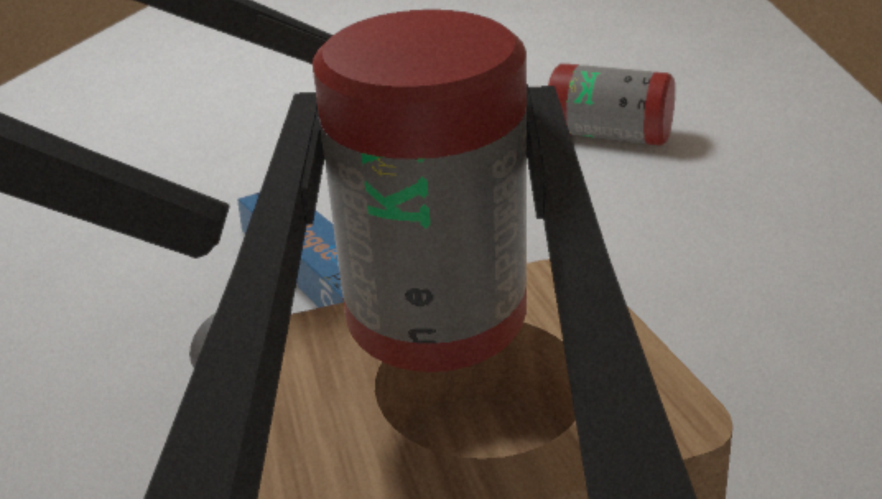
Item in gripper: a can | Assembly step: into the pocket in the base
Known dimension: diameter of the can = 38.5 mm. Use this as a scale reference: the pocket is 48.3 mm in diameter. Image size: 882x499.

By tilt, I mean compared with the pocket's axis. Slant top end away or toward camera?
away
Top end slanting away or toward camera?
toward
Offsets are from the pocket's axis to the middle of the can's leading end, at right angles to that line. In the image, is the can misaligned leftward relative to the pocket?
Yes
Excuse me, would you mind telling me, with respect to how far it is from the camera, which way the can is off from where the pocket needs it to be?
Too near the camera
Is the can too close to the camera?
Yes.
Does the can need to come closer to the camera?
No.
